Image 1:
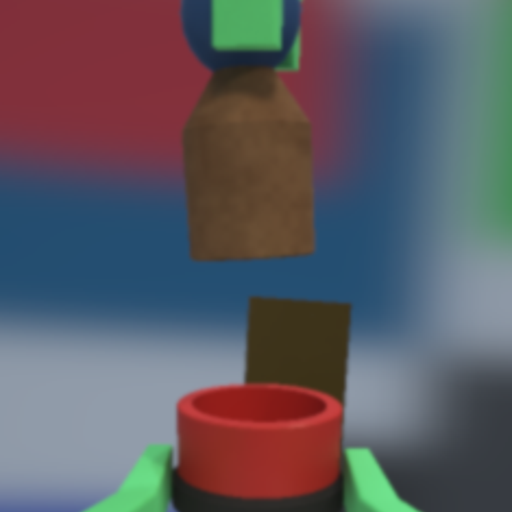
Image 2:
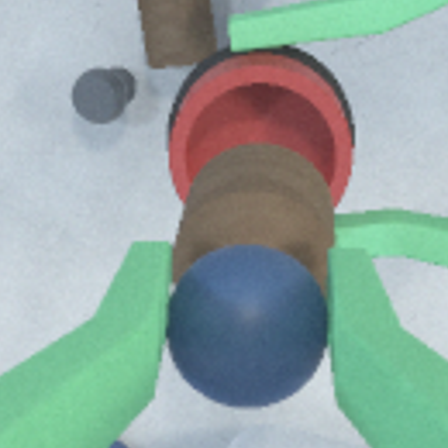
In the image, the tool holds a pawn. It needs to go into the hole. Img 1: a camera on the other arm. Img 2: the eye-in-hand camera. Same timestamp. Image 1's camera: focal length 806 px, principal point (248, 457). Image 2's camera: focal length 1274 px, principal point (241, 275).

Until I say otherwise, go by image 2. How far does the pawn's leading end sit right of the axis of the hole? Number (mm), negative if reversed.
-0.1
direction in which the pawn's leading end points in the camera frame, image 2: [0.05, -0.39, 0.92]
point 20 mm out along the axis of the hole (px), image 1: (261, 310)
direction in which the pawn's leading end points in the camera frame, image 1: [0.05, 0.96, 0.28]
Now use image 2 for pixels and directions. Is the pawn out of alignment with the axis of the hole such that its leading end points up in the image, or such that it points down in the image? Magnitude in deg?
4 degrees up
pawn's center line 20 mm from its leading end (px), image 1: (247, 153)
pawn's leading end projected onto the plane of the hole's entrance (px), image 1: (249, 402)
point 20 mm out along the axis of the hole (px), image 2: (260, 185)
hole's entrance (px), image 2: (260, 158)
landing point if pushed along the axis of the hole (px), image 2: (259, 169)
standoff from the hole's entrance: 30.9 mm
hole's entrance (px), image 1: (259, 403)
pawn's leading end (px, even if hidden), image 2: (259, 213)
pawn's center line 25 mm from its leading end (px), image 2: (253, 270)
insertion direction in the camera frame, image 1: [-0.02, 0.95, 0.32]
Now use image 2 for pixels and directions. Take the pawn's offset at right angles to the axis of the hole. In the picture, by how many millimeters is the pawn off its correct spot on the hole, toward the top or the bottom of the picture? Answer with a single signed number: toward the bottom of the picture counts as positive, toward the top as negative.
+2.1 mm
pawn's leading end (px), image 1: (252, 256)
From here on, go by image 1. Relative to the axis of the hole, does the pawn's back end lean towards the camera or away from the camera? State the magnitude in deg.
2 degrees away
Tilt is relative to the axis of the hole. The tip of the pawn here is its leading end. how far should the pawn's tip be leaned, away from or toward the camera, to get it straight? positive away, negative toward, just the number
+2°
